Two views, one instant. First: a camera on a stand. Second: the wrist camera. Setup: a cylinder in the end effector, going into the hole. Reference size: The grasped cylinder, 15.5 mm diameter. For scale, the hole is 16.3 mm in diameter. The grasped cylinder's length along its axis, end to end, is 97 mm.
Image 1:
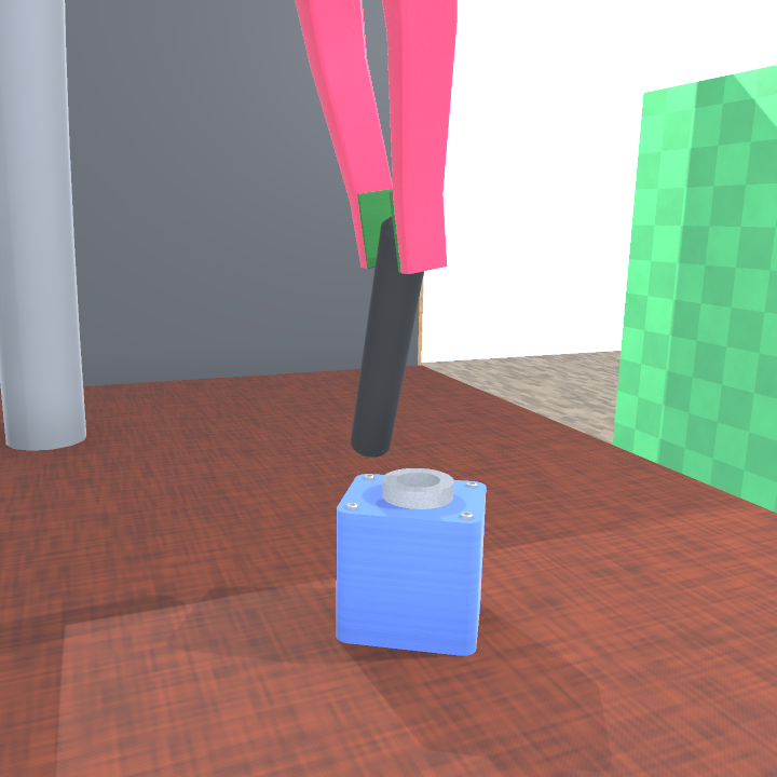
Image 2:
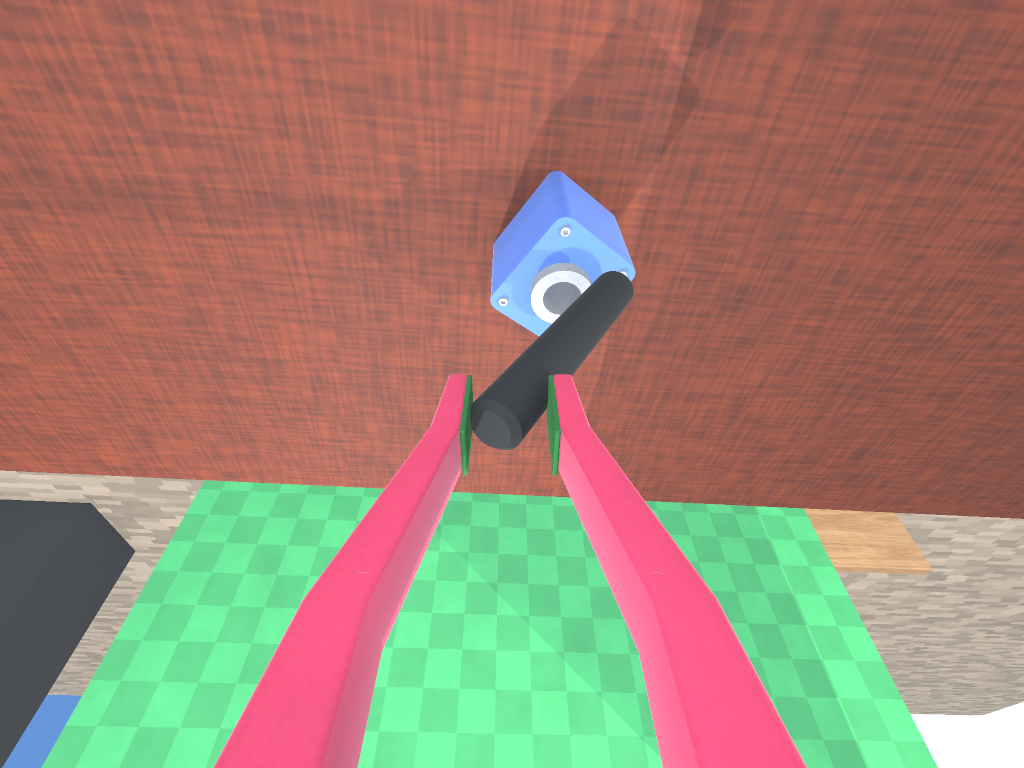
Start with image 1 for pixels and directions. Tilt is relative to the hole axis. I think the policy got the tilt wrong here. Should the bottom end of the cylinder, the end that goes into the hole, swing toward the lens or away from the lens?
toward
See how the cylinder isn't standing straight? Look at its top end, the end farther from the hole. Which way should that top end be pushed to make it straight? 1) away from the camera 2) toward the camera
1
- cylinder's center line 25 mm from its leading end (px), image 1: [377, 398]
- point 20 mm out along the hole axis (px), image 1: [419, 427]
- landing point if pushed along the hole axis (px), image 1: [369, 468]
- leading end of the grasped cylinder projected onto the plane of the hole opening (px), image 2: [611, 276]
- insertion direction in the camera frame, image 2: [0.00, -0.68, 0.73]
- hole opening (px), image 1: [418, 479]
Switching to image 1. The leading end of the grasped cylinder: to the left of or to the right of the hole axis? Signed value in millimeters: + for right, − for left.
-18.6
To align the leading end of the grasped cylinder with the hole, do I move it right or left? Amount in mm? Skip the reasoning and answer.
right, 18.6 mm
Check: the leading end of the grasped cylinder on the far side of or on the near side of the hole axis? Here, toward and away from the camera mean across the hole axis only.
far side
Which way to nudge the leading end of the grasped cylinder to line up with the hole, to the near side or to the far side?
near side
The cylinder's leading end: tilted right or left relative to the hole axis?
left
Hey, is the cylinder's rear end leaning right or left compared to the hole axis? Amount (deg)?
right, 7°
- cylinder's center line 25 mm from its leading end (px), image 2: [593, 313]
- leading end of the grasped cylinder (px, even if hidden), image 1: [369, 445]
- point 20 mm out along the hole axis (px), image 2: [566, 326]
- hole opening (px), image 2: [562, 298]
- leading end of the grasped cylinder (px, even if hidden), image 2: [615, 288]
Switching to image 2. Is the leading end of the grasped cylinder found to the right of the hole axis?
yes
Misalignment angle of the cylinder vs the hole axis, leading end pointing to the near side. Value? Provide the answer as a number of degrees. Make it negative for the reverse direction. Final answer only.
-16
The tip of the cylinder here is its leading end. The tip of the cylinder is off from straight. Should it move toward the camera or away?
toward
